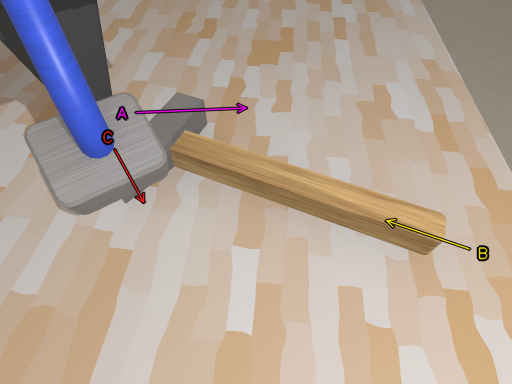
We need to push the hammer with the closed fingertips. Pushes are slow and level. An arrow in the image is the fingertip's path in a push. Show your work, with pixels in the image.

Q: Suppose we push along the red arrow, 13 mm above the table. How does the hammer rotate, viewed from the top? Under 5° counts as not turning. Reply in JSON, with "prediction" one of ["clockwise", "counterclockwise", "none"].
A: Center of mass: [180, 143]
Path: [114, 149] to [143, 202]
Looking along the push, its line passes 49 mm right of the center of mass.
Pushing on the right turns it counterclockwise.
Answer: {"prediction": "counterclockwise"}
